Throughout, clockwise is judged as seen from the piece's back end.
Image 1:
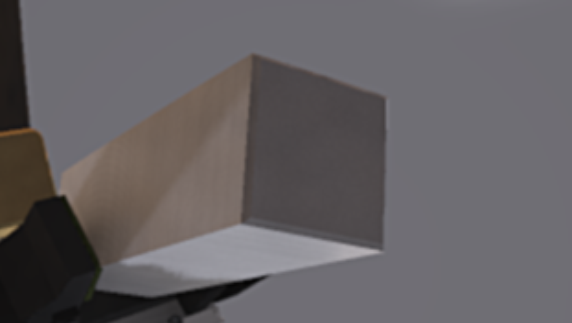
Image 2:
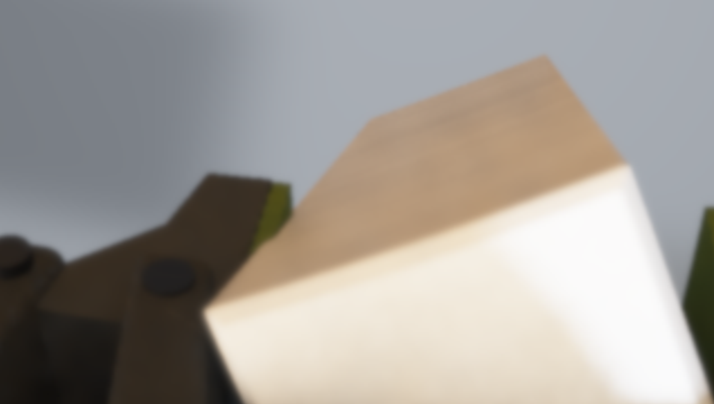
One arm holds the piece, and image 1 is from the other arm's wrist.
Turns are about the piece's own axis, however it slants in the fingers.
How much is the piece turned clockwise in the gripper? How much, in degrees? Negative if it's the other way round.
-24
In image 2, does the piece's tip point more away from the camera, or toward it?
away
